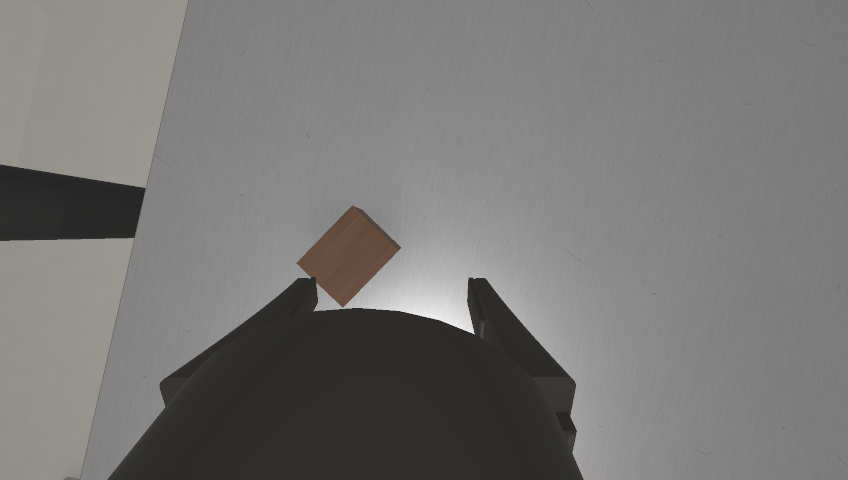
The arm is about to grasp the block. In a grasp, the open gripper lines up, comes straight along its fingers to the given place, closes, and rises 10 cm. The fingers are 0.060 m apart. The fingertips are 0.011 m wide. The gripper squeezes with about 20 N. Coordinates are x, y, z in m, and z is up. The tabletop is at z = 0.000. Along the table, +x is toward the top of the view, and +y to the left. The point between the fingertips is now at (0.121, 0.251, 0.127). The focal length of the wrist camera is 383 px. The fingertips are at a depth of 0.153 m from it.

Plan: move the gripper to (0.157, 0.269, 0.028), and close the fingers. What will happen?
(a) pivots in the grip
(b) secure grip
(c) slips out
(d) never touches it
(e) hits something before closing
c
